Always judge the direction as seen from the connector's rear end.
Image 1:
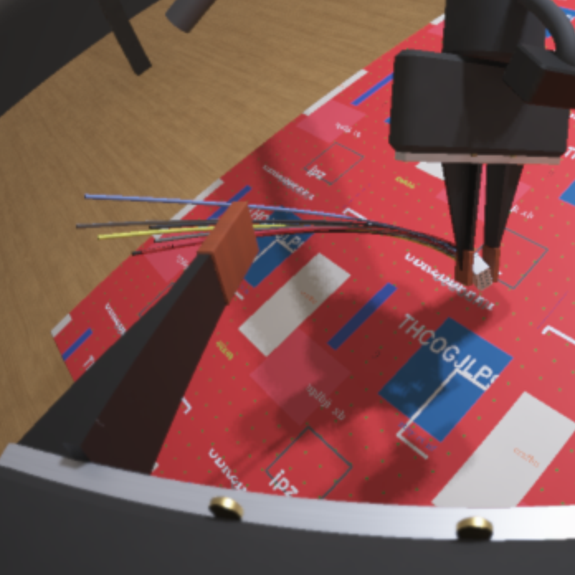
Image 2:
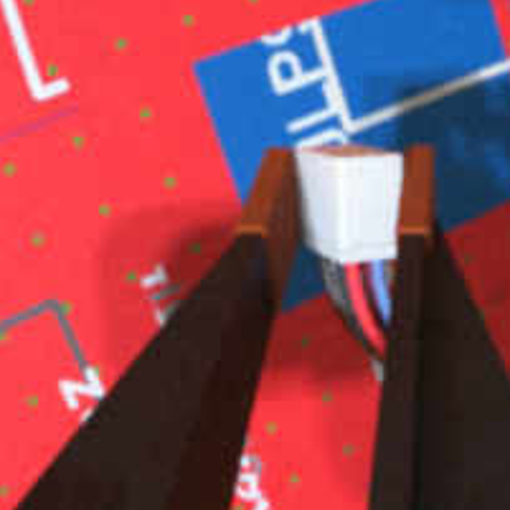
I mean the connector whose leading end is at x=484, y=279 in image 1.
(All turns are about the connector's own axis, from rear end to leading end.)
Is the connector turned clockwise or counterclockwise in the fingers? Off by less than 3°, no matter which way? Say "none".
Clockwise
